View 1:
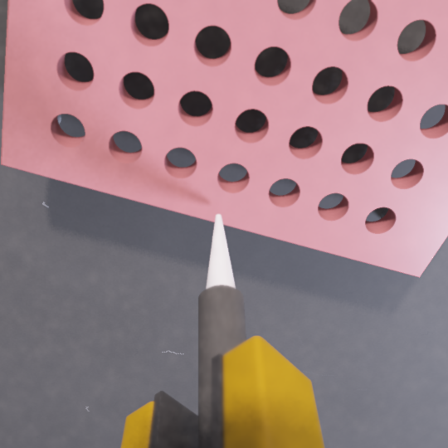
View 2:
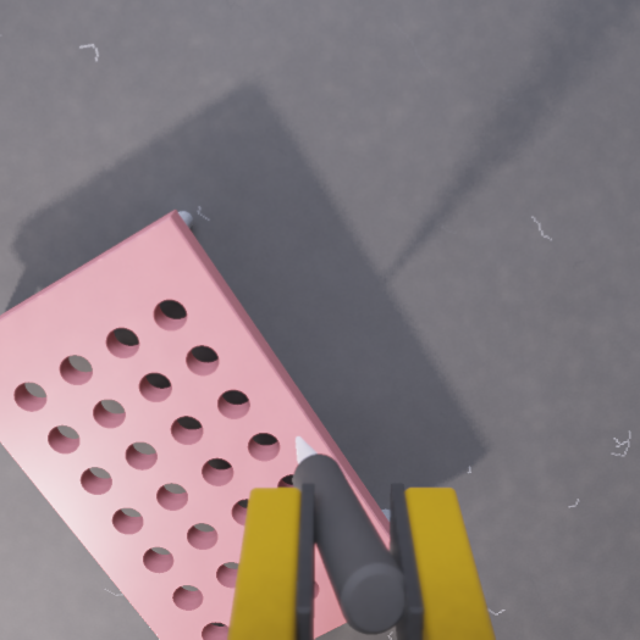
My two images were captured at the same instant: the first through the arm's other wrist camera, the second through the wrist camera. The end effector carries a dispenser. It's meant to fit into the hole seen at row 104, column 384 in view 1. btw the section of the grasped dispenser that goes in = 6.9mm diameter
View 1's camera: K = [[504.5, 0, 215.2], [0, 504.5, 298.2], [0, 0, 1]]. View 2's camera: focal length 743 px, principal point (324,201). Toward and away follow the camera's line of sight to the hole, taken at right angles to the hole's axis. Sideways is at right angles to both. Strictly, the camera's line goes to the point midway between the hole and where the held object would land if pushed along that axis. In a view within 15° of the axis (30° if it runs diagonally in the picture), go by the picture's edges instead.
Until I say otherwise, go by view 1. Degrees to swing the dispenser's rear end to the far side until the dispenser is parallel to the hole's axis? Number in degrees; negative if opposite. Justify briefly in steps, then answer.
Tip at (218,216)
30 mm back along its center line: (221,320)
If it were straight, that would be at (219,290)
The difference has a component of 34.4 px to the far side
At about 3.95 px/mm, that's 34.4 / 3.95 = 8.7 mm
Its rear end leans asin(8.7 / 30) = 17° that way, so its tip points to the near side
=> -17
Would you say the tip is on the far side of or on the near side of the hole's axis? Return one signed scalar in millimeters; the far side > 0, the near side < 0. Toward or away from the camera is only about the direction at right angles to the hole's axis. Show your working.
View 1: tip at (218,216), hole at (384,104)
View 2: tip at (298,439), hole at (109,413)
Let g be the gap along the axis, d the offset away from view 1's camera, and s the offset to the right in view 1
s ≈ -43.2 mm
In view 1 it looks -6.8 mm out along the axis: 0.41 g + 0.82 d + 0.39 s = -6.8
In view 2 it looks -12.6 mm out along the axis: 0.56 g - 0.82 d + 0.13 s = -12.6
Solving: g = 3.2 mm, d = 10.7 mm
=> 10.7
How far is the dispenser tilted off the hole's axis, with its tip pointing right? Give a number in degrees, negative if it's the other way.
5
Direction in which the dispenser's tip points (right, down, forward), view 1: [-0.02, -0.83, 0.56]
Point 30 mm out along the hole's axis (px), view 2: (65,494)
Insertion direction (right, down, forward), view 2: [0.00, -0.25, 0.97]
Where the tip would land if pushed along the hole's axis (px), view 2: (298,432)
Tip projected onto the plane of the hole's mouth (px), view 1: (218,210)
